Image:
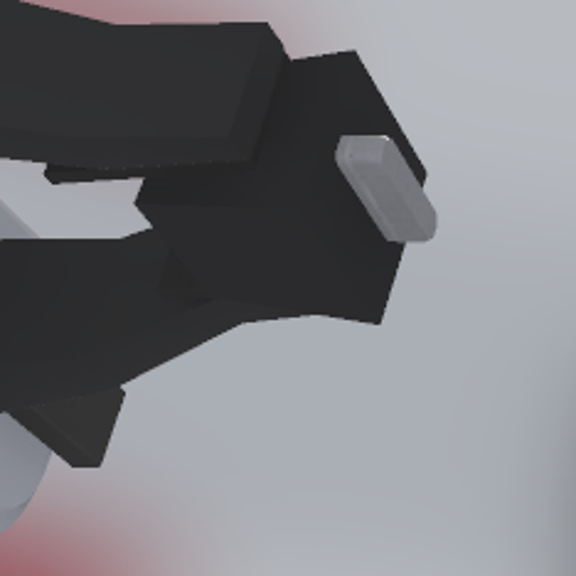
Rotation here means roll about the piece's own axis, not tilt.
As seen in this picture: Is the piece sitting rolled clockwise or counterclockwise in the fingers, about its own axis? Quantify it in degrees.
0 degrees
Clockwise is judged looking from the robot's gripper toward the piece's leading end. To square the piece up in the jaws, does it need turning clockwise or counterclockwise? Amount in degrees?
0 degrees
